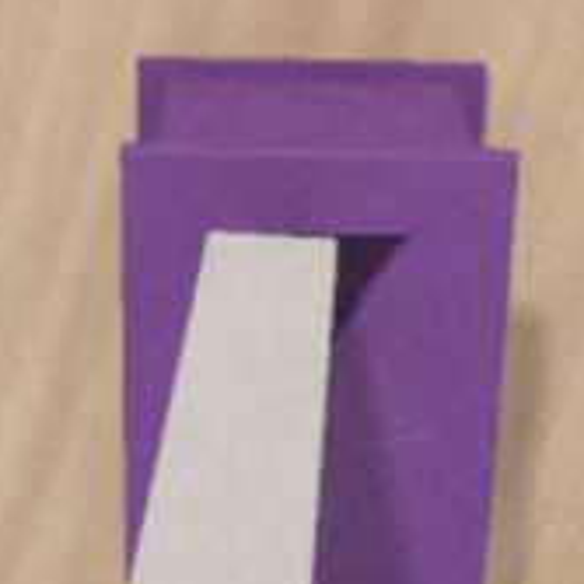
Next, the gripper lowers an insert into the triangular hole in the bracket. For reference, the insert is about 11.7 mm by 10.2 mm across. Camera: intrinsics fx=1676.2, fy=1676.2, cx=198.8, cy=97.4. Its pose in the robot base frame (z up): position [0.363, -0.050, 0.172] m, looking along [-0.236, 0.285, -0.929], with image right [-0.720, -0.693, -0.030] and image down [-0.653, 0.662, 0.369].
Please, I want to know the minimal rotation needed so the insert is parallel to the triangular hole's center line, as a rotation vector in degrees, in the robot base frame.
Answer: [4, -2, 0]
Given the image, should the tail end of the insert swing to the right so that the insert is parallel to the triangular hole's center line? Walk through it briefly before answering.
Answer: Tip at (271, 268)
30 mm back along its center line: (244, 457)
If it were straight, that would be at (275, 449)
The difference has a component of 32.0 px to the left
At about 13.05 px/mm, that's 32.0 / 13.05 = 2.5 mm
Its tail end leans asin(2.5 / 30) = 5° that way, so its tip points to the right
Answer: yes
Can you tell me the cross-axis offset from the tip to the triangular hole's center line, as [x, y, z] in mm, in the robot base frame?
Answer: [-7.1, -1.7, 0.0]
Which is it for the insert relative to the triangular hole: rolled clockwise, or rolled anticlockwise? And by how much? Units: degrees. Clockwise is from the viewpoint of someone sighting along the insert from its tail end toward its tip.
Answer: 0 degrees
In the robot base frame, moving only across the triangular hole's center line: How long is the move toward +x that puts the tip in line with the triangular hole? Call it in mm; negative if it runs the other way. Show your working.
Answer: Move to the right ≈ 6.0 mm, along [-0.66, -0.75, 0.00]
Move further from the camera ≈ 4.2 mm, along [-0.75, 0.66, 0.00]
x: 6.0 × -0.66 + 4.2 × -0.75 = -7.1 mm
Answer: -7.1
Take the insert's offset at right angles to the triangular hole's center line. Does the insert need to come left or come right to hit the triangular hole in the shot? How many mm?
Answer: Right, 6.0 mm
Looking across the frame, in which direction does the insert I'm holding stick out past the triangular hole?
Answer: To the left.
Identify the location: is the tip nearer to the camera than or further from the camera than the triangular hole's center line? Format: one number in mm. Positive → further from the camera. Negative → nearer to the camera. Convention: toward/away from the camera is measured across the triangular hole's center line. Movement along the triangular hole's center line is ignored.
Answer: -4.2
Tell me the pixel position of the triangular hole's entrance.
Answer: (335, 272)
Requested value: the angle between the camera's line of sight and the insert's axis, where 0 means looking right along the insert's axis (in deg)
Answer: 29 degrees
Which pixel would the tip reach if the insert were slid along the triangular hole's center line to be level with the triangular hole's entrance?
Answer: (271, 237)
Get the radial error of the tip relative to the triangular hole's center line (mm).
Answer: 7.3 mm
